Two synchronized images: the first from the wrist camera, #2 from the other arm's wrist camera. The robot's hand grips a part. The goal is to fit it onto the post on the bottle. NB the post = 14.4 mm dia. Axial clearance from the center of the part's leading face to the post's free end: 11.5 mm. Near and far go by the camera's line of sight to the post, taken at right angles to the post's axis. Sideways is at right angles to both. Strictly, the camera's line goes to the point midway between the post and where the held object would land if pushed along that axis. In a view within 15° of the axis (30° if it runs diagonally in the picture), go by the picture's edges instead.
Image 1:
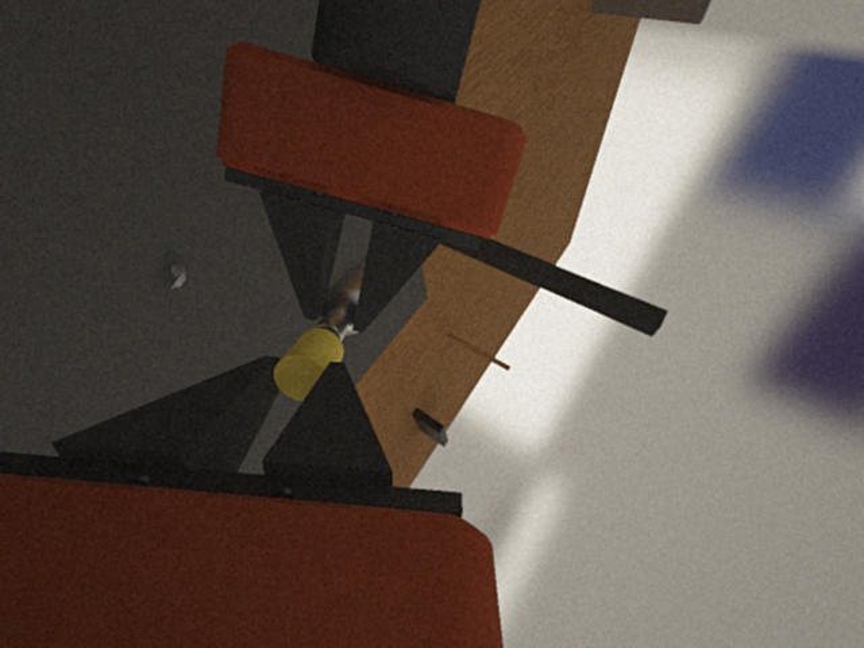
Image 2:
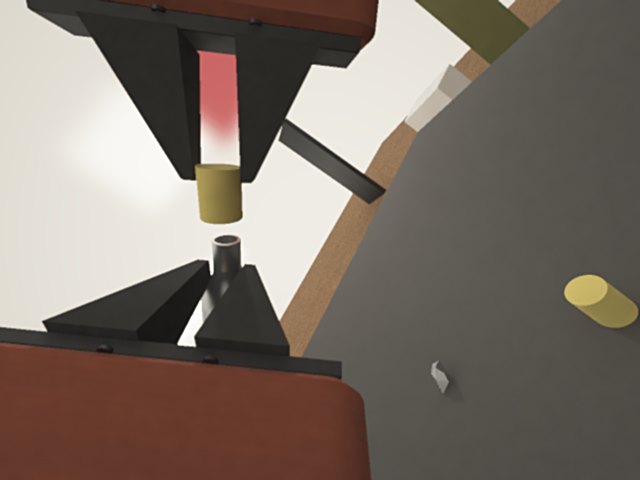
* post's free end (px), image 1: (325, 337)
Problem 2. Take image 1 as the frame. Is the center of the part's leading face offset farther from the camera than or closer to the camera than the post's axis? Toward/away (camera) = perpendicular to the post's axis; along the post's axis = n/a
closer
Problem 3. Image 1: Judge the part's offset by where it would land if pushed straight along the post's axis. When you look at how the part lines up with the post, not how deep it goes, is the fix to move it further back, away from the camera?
Yes
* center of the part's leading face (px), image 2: (221, 217)
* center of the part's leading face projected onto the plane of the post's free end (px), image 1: (328, 337)
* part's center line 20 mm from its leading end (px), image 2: (219, 176)
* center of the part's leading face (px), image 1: (321, 348)
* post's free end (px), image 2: (226, 239)
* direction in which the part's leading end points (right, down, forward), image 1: [0.05, -0.38, 0.93]
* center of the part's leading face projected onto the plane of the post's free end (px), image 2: (223, 239)
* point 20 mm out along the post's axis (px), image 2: (224, 201)
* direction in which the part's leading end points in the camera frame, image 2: [-0.08, 0.93, 0.37]
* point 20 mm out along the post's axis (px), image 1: (311, 357)
